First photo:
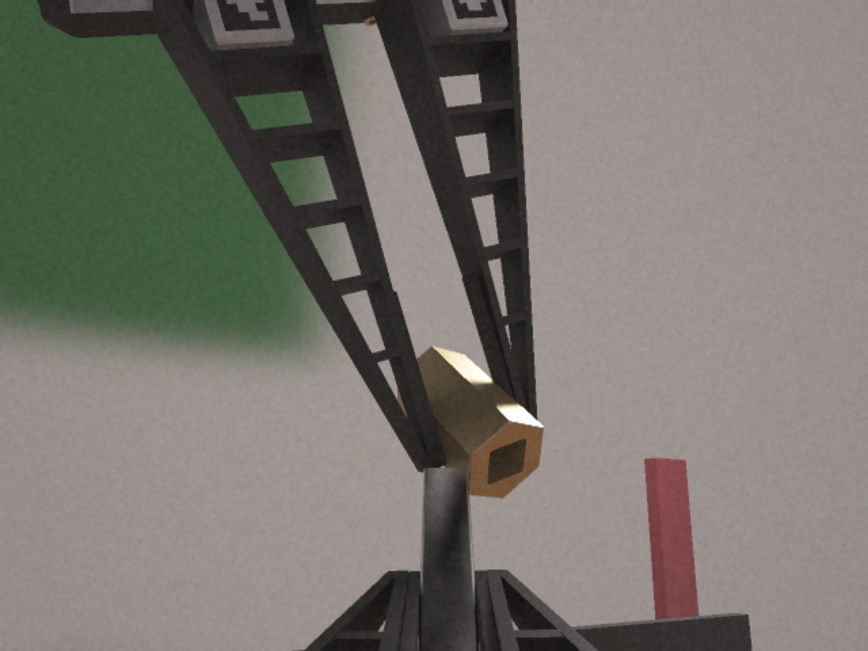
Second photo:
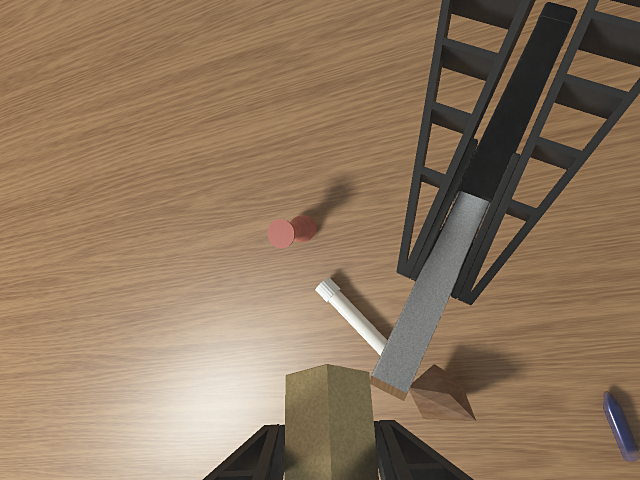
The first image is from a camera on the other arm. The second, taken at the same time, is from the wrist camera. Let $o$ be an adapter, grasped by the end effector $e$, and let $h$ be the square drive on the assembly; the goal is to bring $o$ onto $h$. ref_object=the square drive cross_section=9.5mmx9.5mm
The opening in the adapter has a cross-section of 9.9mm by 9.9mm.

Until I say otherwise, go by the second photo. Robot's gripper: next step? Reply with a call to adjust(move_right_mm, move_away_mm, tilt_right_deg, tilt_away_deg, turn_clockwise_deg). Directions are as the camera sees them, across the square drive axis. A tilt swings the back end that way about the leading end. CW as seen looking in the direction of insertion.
adjust(13.8, 1.1, -29, 12, 0)
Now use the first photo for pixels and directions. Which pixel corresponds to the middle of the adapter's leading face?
(506, 461)
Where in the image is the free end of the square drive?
(446, 486)
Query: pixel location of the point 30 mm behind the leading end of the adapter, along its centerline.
(439, 391)
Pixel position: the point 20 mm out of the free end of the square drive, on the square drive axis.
(445, 437)
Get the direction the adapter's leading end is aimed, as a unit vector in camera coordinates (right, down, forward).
[0.49, 0.45, -0.75]
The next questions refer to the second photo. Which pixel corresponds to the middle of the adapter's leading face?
(327, 381)
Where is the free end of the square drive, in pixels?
(387, 388)
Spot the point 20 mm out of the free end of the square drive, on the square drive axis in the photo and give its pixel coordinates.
(351, 467)
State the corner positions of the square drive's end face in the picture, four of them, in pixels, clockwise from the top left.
(370, 375), (407, 393), (404, 401), (369, 383)
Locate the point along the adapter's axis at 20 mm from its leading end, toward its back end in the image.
(331, 469)
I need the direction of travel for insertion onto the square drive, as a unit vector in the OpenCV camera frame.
[0.47, -0.79, 0.39]
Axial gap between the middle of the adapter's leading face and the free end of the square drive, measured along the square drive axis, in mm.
6 mm
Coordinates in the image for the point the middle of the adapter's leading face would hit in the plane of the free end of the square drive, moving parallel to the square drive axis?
(338, 361)
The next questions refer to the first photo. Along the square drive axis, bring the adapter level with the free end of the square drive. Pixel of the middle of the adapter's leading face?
(509, 476)
